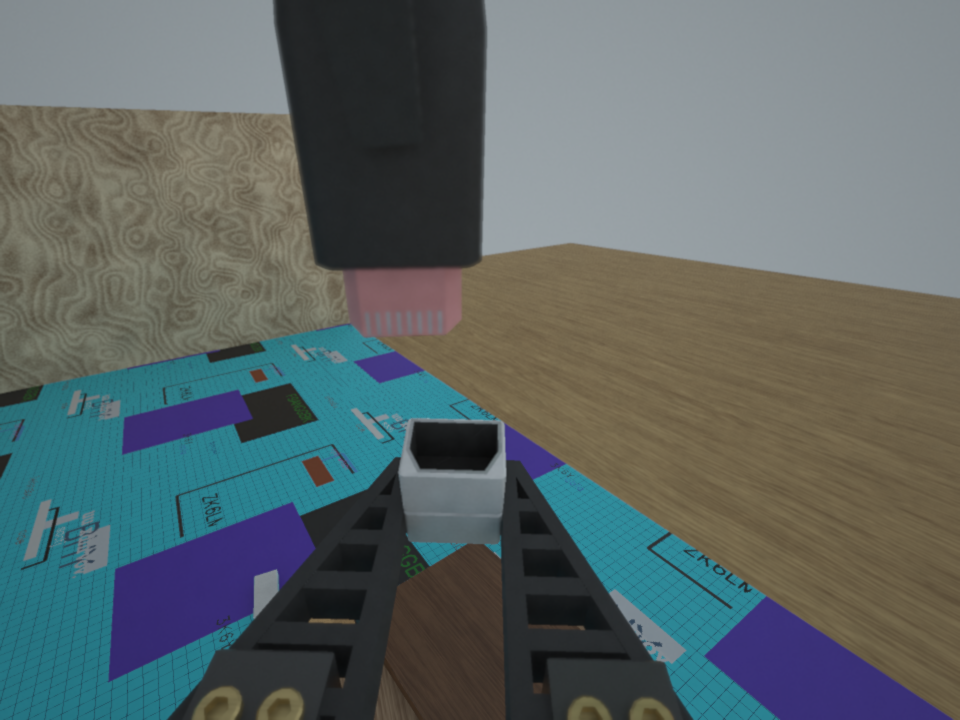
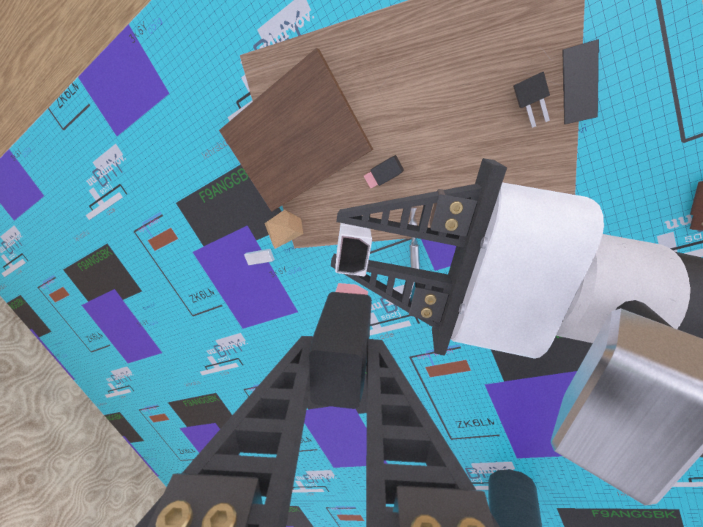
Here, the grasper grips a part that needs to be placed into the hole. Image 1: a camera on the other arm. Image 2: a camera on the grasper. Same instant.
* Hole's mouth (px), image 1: x=454, y=445
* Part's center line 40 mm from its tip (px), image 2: x=336, y=375
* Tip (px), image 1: x=406, y=319
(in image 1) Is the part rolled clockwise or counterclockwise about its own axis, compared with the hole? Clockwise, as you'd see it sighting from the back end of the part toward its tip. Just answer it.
Counterclockwise
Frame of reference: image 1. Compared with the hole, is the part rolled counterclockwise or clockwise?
Counterclockwise
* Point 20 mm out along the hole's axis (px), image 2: x=354, y=276
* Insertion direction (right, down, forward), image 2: [-0.01, -0.43, 0.90]
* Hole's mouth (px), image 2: x=353, y=256
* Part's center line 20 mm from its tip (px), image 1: x=397, y=181
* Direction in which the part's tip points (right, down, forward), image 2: [0.12, -0.41, 0.90]
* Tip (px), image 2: x=352, y=302
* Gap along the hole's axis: 29.3 mm
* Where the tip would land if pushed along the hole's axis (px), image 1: x=418, y=445
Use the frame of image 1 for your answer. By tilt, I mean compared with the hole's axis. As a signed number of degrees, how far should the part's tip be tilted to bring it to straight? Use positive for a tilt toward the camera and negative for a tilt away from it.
-8°
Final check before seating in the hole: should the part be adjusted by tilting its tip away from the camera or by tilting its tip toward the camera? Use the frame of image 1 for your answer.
It should be adjusted by tilting its tip 8° away from the camera.
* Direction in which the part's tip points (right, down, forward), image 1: [-0.02, 0.85, 0.52]
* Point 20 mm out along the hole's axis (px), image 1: x=452, y=365
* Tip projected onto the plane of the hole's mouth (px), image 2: x=351, y=269
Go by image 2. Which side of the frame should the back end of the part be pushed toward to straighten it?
Right
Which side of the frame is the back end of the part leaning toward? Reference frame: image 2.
Left
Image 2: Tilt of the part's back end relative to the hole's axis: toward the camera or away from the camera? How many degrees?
Toward, 1°
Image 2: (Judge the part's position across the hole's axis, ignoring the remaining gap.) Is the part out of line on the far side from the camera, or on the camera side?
On the far side from the camera, 6.9 mm.
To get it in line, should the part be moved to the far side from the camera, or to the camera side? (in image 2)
To the camera side, 6.9 mm.
